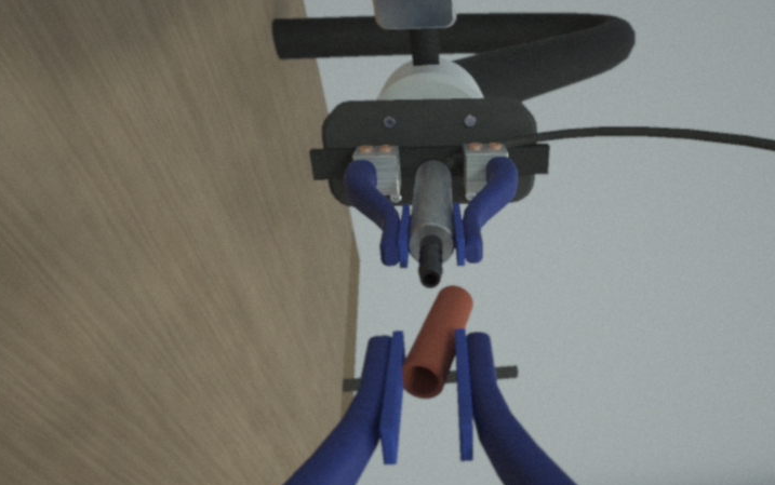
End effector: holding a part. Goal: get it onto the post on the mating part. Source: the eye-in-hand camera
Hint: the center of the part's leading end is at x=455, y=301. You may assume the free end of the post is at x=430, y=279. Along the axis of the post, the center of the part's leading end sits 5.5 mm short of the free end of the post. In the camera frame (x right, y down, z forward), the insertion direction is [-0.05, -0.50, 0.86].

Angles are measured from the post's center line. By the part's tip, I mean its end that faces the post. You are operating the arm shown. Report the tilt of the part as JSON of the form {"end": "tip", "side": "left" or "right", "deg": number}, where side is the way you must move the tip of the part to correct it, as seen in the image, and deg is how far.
{"end": "tip", "side": "left", "deg": 13.5}

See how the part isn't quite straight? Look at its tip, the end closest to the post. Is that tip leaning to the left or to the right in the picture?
Right

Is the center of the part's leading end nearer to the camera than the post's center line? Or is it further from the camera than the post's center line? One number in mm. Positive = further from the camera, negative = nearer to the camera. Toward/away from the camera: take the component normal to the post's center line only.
3

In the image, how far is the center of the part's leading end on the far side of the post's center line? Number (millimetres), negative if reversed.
3

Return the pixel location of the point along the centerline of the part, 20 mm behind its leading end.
x=435, y=346

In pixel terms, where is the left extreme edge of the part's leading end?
x=436, y=299

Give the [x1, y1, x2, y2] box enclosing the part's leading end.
[436, 284, 473, 317]

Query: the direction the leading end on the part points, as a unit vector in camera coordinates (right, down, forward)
[0.18, -0.50, 0.85]

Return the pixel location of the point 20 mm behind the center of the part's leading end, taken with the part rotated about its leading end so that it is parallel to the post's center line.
x=457, y=346

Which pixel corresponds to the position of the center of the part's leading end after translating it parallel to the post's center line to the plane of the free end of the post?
x=454, y=290
